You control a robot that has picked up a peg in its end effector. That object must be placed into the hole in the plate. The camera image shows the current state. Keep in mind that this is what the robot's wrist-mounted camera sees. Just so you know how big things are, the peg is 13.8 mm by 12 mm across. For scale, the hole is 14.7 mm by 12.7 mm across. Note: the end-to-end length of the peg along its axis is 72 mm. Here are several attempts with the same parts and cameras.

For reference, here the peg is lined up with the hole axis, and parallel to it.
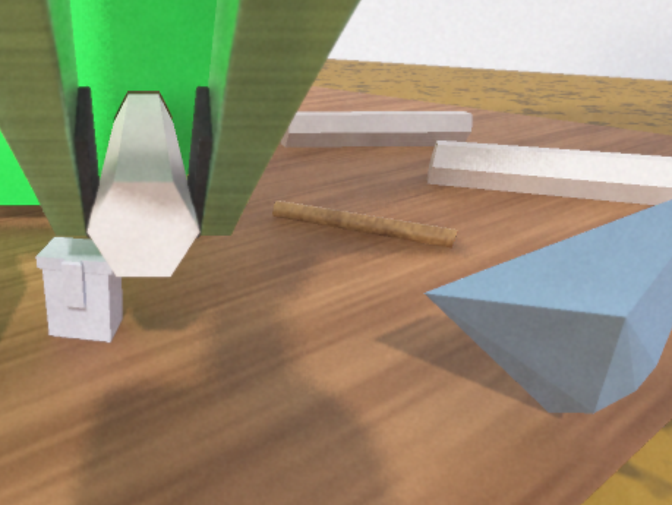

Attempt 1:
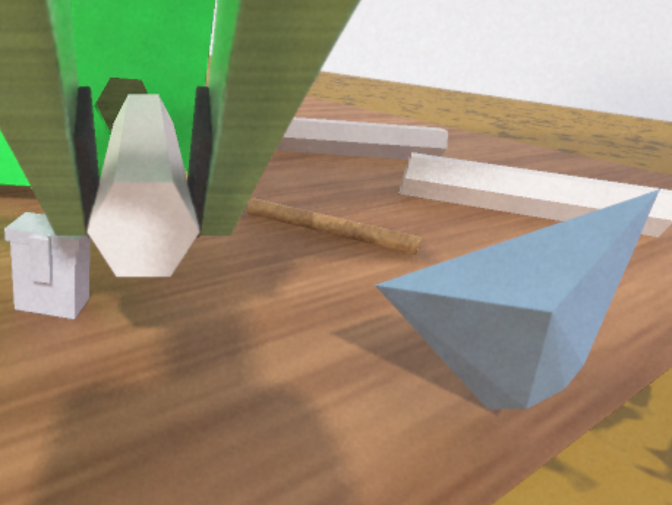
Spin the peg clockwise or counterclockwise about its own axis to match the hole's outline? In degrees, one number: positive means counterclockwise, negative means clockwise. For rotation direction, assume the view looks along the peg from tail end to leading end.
-4.1
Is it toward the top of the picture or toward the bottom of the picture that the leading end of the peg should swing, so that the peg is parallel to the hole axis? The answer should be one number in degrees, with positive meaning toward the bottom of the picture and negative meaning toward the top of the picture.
0.0
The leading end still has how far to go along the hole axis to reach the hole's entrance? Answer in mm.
Hard to tell from nearly end-on: probably 0 to 12 mm. A look from the side would settle it.

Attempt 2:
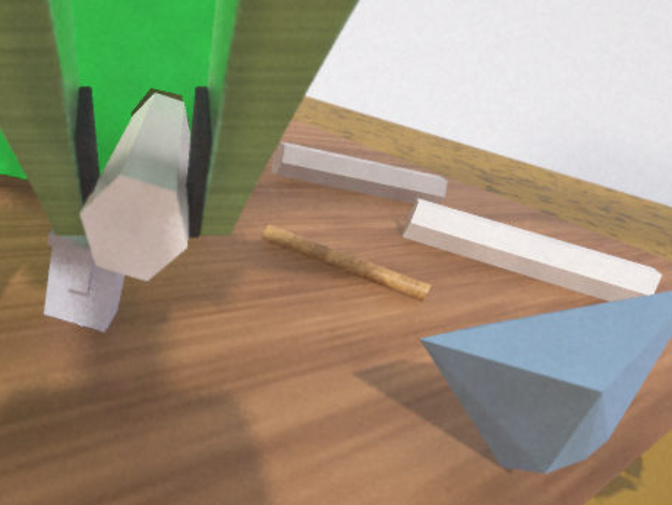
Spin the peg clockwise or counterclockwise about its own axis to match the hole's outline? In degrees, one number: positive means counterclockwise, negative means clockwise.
4.6
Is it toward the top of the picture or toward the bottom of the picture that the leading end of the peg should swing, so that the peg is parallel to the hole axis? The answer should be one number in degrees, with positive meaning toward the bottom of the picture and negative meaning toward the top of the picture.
-0.3
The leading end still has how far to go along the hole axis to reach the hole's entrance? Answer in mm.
Hard to tell from nearly end-on: probably 0 to 10 mm. A look from the side would settle it.
